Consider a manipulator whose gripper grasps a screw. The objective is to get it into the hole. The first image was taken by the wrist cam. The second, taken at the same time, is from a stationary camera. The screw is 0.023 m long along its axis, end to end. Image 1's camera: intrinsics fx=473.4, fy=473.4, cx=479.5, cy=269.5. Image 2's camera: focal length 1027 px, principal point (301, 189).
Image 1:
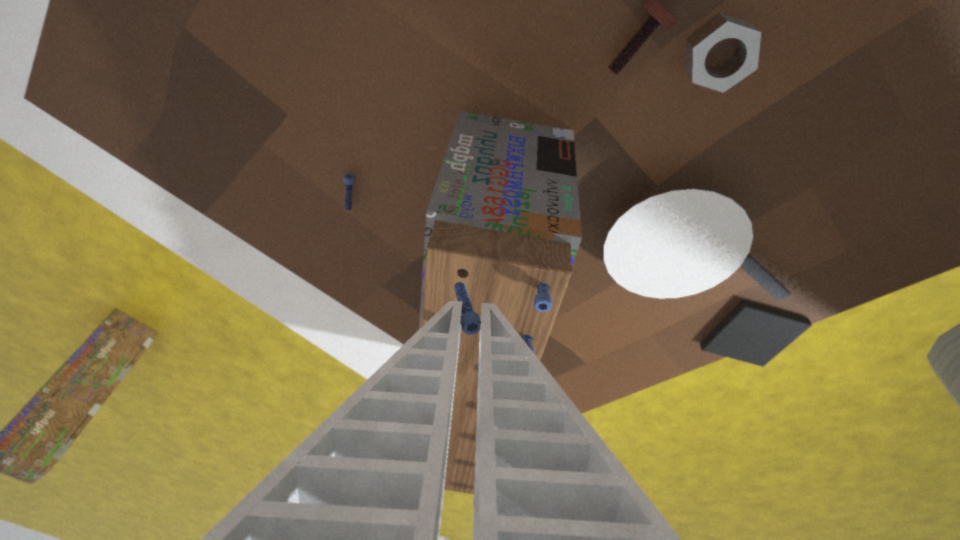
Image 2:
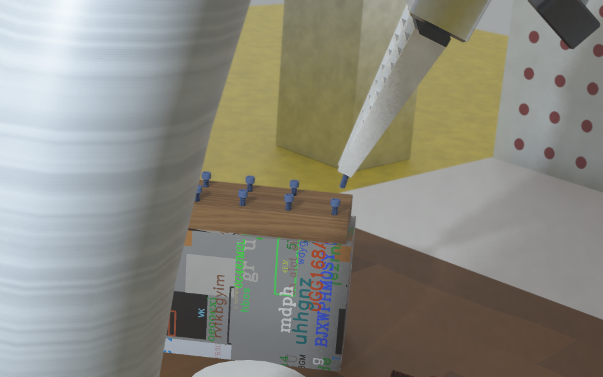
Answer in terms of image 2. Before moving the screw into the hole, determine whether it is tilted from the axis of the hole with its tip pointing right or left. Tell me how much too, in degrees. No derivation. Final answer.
12° left

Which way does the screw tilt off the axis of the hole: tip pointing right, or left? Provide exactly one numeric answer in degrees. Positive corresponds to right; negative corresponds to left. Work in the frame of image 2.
-12

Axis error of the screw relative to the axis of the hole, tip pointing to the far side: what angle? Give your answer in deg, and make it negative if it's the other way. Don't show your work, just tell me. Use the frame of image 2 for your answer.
+17

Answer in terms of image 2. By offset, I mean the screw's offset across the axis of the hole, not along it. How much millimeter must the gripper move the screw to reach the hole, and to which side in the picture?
2.2 mm to the left

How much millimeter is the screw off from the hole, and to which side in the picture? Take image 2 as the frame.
2.2 mm to the right

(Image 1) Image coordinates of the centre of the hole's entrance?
(462, 273)

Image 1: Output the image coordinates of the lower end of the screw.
(459, 286)

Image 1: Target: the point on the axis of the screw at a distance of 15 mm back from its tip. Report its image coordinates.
(467, 311)

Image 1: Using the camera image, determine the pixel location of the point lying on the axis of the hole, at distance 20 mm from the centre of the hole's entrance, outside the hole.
(454, 313)

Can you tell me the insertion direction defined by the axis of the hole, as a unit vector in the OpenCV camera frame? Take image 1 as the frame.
[0.11, -0.67, 0.74]

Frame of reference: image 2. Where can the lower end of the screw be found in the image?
(342, 186)

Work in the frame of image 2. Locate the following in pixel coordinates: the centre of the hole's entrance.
(337, 199)

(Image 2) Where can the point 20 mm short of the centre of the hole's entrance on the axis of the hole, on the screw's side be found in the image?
(340, 170)

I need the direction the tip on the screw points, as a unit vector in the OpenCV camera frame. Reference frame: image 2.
[-0.25, 0.78, 0.57]

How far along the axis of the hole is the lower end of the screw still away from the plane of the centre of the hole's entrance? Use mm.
8.9 mm

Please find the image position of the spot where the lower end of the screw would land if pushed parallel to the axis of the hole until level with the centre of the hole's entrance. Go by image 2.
(341, 199)

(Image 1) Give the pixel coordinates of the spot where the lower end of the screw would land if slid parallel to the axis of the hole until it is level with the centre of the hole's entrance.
(462, 269)
